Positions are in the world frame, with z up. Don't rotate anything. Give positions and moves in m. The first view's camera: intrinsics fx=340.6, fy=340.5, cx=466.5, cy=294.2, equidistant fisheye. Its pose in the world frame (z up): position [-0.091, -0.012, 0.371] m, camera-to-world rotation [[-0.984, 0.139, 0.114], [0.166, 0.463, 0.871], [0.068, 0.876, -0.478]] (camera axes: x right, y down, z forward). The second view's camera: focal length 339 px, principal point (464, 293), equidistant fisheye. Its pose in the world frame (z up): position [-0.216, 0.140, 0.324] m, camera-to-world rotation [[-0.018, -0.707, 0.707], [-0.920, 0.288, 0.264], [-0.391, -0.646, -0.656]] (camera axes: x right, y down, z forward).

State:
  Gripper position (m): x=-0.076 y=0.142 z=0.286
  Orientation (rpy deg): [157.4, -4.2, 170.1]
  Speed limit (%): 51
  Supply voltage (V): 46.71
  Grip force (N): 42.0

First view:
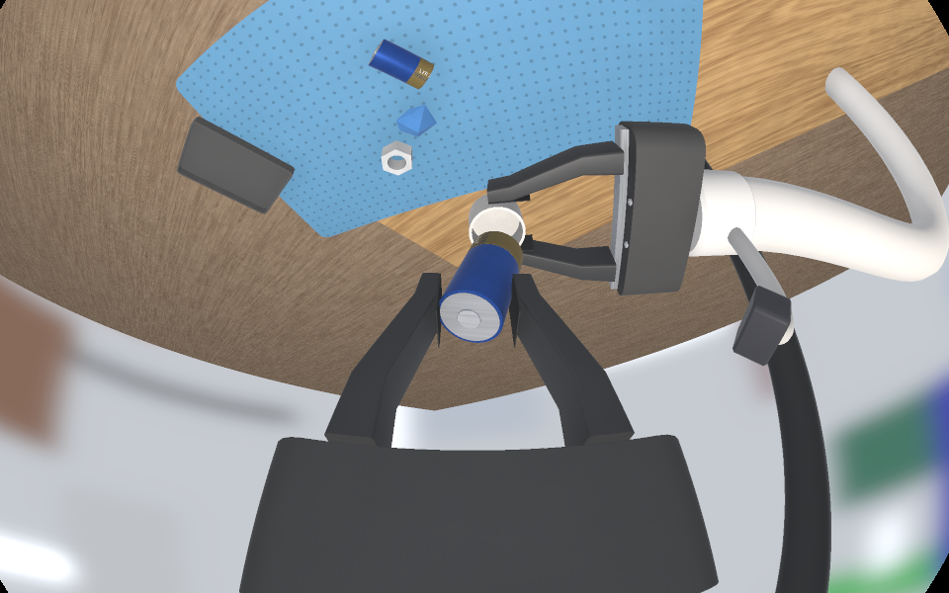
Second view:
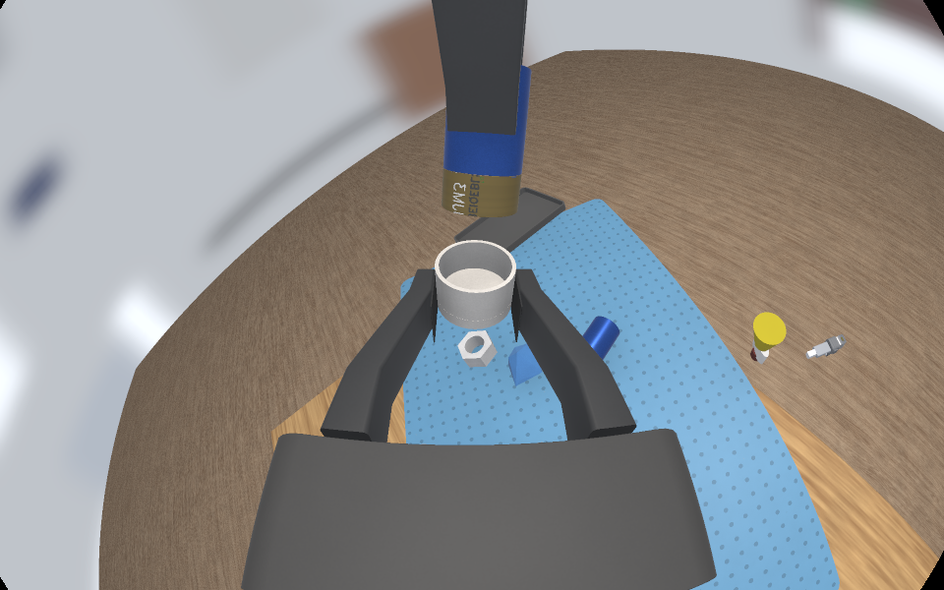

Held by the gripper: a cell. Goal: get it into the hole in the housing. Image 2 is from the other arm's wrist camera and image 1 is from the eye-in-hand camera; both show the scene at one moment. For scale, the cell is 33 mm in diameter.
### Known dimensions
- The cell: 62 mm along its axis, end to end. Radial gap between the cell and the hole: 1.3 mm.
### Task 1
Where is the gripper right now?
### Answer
x=-0.076 y=0.142 z=0.286

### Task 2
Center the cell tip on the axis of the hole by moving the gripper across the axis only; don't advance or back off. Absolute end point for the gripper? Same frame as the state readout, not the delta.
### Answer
x=-0.078 y=0.143 z=0.286
